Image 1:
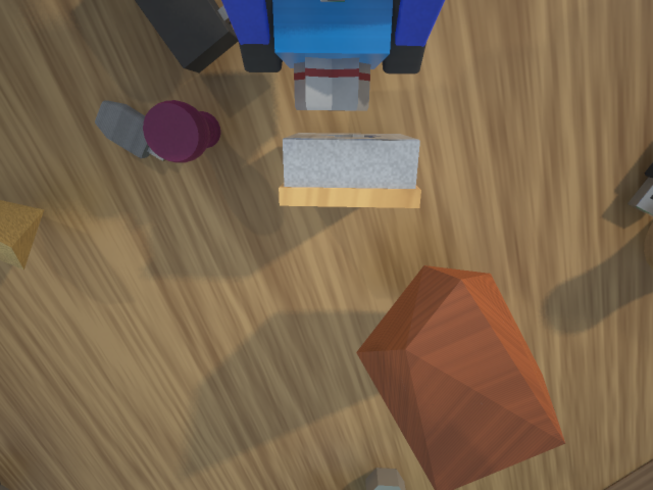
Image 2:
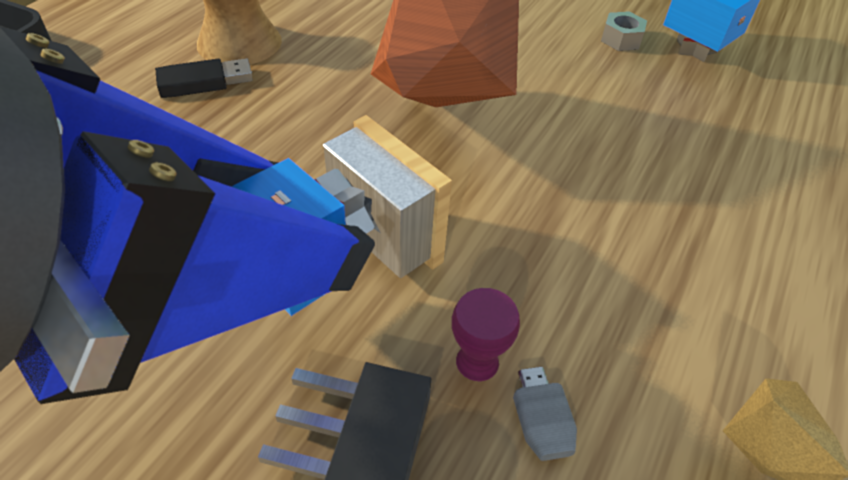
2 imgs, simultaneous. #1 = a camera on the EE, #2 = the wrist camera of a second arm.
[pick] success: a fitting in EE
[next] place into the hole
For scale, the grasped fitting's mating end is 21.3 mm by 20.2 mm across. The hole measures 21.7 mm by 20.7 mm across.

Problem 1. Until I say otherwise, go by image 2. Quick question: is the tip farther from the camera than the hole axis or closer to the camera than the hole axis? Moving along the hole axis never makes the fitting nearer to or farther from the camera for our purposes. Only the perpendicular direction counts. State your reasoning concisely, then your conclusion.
Image 2: tip at x=352, y=200, hole at x=359, y=207
Image 1: tip at x=331, y=110, hole at x=353, y=135
Let g be the gap along the axis, d the offset away from image 2's camera, and s the offset downward in image 2
s ≈ -2.9 mm
In image 2 it looks 0.7 mm out along the axis: 0.91 g + 0.41 d = 0.7
In image 1 it looks -6.3 mm across the axis (right is positive): 0.6 d - 0.8 s = -6.3
Solving: g = 7.2 mm, d = -14.4 mm
So: closer
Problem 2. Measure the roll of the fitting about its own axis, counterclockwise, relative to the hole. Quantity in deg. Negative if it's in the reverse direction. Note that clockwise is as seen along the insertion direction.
2
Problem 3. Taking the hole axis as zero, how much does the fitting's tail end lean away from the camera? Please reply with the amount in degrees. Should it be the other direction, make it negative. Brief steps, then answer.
If it were straight, the fitting would be seen about 66° from end-on
It's seen about 65° from end-on
Its tail end leans 66 - 65 = 1° closer to the camera, so its tip points farther from the camera
So: -1
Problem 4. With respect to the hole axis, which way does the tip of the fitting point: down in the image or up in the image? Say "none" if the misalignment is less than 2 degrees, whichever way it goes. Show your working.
Tip at x=352, y=200
10 mm back along its center line: x=326, y=216
If it were straight, that would be at x=326, y=216
The difference has a component of 0.3 px up in the image
At about 3.41 px/mm, that's 0.3 / 3.41 = 0.1 mm
Its tail end leans asin(0.1 / 10) = 1° that way, so its tip points down in the image
So: none
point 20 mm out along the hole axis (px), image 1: x=355, y=66
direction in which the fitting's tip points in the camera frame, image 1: [-0.01, 0.93, 0.36]
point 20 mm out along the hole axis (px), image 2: x=309, y=237
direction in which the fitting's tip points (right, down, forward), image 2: [0.74, -0.48, 0.47]
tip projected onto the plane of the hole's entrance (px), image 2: x=371, y=189
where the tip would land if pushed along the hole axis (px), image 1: x=331, y=138
